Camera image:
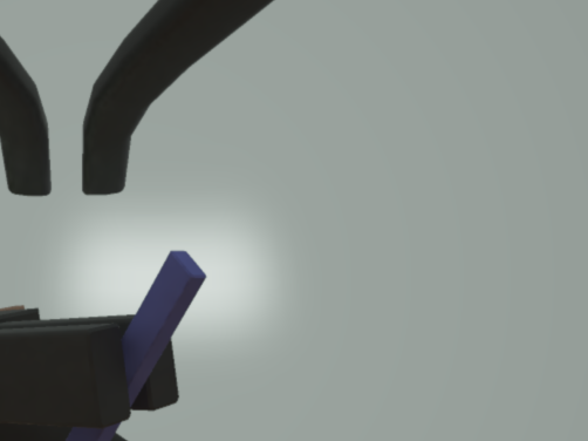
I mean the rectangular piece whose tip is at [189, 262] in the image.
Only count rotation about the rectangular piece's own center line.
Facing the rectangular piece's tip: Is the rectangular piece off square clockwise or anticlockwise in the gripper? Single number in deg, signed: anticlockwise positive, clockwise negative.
-12
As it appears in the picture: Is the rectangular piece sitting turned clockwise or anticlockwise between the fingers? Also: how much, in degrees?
Clockwise, 12 degrees
